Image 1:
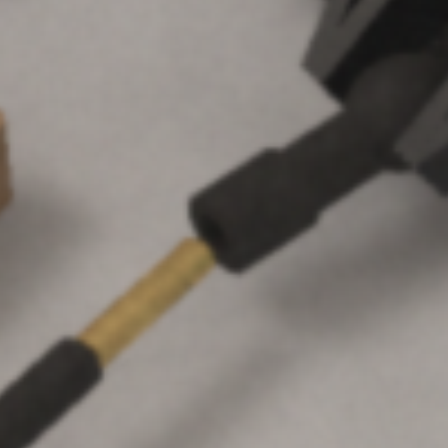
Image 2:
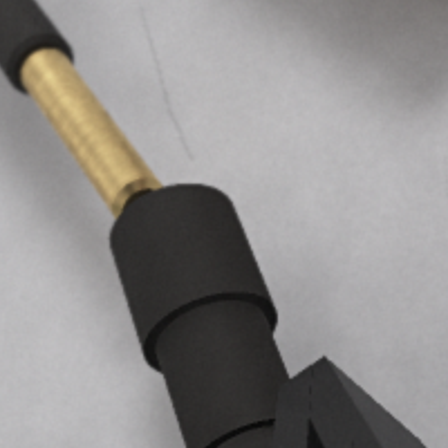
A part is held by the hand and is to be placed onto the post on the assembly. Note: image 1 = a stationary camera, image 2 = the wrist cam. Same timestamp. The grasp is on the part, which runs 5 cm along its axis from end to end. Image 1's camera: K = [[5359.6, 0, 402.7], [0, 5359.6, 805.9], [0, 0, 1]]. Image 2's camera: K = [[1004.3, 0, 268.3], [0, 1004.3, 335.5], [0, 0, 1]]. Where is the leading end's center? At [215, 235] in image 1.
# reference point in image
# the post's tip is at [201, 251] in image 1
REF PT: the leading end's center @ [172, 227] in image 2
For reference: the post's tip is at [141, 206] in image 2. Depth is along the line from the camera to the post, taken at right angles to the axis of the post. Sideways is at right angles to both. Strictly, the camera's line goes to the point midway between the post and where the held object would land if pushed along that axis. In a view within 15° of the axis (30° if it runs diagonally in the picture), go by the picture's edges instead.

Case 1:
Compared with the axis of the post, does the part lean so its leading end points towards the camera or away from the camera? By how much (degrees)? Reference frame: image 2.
0.5 degrees towards
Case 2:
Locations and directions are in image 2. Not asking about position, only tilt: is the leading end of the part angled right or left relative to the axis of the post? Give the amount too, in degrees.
13.0 degrees right
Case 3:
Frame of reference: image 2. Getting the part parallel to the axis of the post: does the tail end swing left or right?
Right
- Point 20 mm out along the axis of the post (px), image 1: [297, 165]
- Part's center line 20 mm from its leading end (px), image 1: [333, 159]
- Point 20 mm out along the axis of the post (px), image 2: [246, 352]
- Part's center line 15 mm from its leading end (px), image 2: [219, 358]
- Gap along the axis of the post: 3.9 mm
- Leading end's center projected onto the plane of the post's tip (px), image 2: [153, 201]
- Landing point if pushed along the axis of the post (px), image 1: [196, 252]
